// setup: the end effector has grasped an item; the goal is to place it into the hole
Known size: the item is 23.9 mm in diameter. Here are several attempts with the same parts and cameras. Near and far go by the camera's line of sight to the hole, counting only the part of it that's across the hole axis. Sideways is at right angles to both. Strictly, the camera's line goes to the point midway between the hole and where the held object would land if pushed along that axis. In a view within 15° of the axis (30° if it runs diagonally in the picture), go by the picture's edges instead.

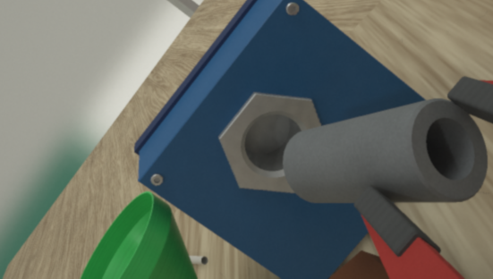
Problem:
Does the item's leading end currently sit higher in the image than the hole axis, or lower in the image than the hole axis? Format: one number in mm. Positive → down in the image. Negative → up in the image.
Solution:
-5

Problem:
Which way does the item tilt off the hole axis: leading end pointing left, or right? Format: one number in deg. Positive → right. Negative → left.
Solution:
-16

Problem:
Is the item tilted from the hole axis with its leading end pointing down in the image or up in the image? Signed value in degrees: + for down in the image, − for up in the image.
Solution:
25

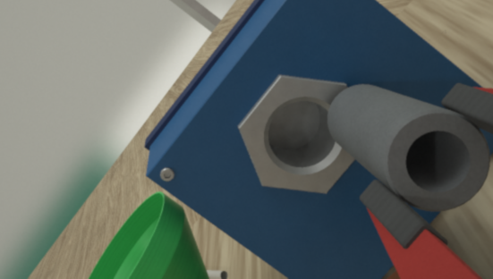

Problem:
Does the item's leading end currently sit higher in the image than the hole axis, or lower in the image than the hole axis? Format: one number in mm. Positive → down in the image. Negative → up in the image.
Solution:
-7

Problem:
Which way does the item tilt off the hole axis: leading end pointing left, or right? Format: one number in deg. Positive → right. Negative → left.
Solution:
4

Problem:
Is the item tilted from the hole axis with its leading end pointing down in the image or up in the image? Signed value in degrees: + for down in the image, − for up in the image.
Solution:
5

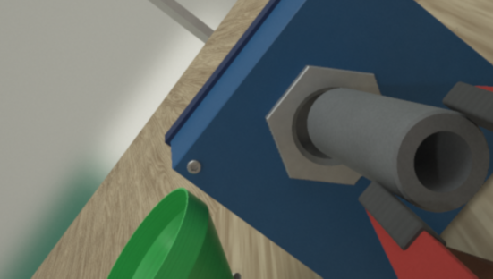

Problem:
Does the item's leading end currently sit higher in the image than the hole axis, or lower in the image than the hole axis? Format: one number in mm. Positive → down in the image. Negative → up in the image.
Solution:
-2

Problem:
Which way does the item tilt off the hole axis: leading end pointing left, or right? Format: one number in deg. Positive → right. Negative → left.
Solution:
-4

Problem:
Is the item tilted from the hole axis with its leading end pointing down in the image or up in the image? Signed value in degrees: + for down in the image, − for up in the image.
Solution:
4

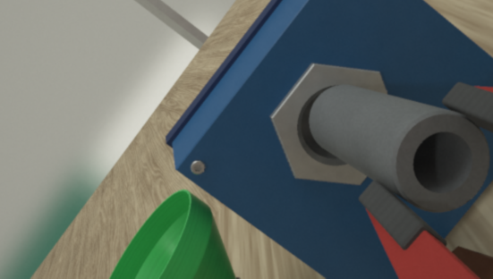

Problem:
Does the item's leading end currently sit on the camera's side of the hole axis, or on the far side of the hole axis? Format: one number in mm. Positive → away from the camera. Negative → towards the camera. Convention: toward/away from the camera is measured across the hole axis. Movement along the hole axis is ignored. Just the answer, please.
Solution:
0

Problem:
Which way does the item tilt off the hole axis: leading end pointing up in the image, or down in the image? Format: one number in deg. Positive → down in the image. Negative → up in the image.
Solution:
3

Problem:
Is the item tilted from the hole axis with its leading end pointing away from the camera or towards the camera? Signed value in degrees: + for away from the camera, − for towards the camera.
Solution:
-1

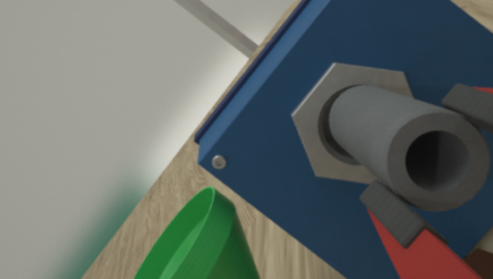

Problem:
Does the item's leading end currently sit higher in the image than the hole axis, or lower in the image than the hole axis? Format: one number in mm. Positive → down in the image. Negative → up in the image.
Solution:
-2

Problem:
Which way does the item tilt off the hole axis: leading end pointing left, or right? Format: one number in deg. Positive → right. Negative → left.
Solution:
1

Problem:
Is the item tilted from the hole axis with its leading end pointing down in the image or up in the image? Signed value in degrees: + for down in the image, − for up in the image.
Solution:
2

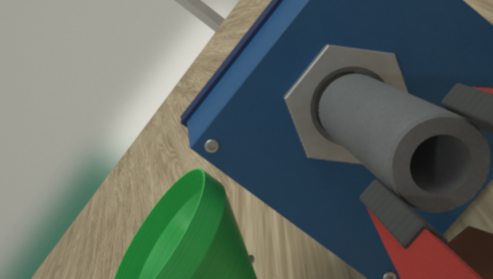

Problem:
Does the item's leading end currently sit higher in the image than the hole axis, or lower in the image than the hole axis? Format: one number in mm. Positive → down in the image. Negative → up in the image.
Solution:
0

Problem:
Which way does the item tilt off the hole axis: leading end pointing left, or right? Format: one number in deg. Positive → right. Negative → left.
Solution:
0

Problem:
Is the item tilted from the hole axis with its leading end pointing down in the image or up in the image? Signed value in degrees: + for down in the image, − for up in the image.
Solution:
0

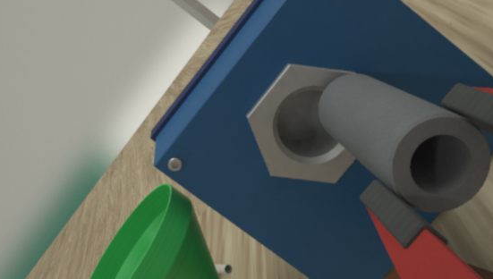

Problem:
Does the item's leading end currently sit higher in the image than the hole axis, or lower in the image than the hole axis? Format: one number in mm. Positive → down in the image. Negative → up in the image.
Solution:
-7

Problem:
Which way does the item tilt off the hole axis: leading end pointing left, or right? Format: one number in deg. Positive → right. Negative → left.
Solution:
0

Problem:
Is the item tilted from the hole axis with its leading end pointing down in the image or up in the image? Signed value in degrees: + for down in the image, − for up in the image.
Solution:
0

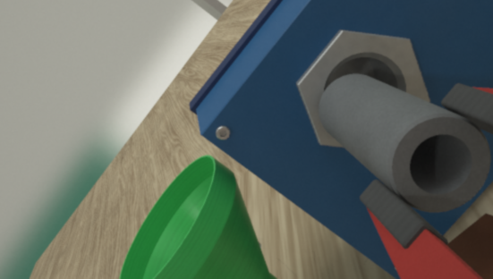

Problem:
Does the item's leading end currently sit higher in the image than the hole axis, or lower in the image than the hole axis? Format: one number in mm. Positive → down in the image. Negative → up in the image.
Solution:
5

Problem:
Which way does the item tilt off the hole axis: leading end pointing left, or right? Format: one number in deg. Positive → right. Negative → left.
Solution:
0

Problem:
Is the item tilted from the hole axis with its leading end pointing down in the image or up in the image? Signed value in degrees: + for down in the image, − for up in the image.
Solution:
1
